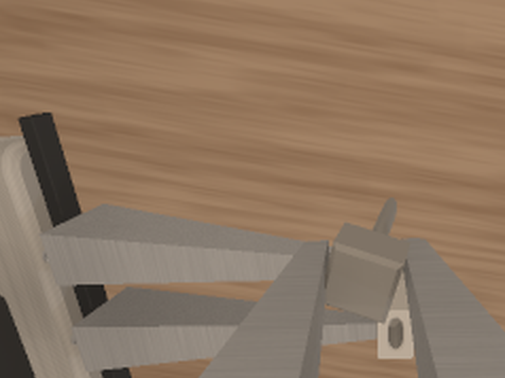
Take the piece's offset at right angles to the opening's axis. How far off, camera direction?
37.9 mm too close to the camera.

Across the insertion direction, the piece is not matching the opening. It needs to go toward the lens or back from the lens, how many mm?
Back from the lens, 37.9 mm.

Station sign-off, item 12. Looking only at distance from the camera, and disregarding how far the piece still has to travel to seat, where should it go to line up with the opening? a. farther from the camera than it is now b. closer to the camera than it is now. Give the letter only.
a

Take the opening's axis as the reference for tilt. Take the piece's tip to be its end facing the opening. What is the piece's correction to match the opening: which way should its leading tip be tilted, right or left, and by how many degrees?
Left, 11.4 degrees

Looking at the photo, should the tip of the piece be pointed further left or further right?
It should be pointed further left.

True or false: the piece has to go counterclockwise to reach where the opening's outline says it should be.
True.

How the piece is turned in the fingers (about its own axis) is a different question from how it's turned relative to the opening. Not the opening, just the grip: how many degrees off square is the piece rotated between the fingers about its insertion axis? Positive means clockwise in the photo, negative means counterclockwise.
15.8°

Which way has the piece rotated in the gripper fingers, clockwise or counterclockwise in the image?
Clockwise
